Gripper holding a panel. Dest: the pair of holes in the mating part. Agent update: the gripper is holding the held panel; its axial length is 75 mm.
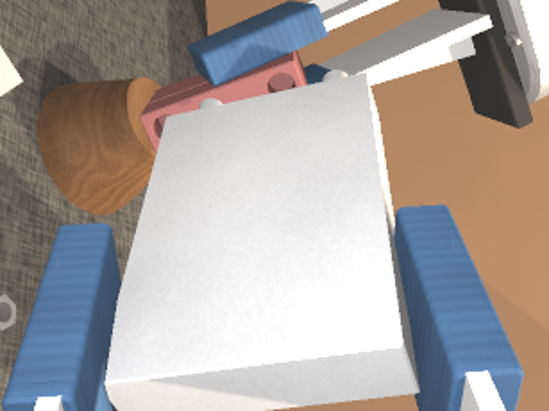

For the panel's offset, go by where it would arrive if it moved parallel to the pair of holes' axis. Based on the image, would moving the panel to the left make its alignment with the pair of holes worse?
No
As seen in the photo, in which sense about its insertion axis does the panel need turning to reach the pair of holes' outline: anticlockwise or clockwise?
anticlockwise
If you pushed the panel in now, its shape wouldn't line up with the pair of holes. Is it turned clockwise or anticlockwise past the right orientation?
It's turned clockwise past it.
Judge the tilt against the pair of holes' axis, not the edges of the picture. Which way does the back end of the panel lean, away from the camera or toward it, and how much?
Away from the camera, 19 degrees.
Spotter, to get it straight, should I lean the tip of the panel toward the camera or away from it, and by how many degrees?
Away from the camera, 19°
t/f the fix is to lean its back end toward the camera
true
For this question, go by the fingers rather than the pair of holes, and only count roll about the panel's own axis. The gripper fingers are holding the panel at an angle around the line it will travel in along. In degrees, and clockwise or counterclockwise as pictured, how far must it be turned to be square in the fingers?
16 degrees, clockwise
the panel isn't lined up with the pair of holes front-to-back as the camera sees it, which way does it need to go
back, away from the camera
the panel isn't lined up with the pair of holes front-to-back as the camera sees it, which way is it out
forward, toward the camera
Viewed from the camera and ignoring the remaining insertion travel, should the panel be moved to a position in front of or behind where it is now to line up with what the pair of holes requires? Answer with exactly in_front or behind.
behind
